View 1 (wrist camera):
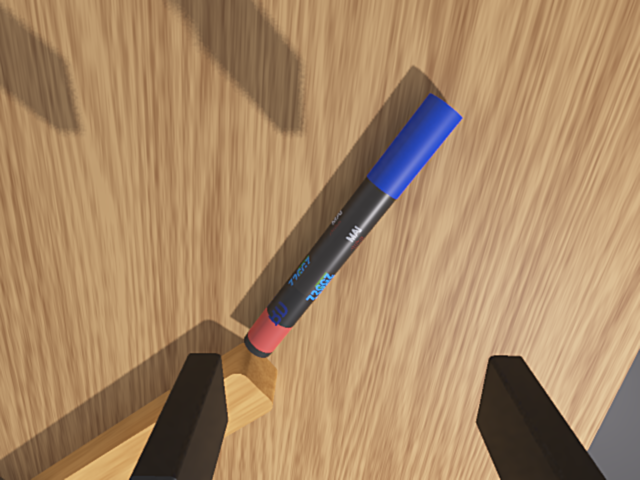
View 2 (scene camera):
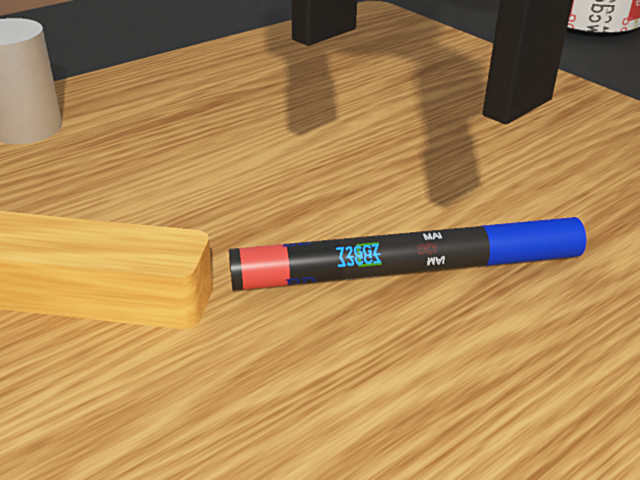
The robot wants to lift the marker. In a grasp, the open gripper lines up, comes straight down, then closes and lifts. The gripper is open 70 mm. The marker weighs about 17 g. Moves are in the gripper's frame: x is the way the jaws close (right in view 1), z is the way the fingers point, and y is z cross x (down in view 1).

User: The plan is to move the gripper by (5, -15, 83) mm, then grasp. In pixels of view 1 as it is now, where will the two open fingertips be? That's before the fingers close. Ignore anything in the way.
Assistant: (275, 228) and (431, 229)

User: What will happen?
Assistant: It's held firmly, and lifts cleanly.

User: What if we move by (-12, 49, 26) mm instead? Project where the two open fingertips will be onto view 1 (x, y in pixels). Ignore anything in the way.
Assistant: (220, 437) and (404, 439)
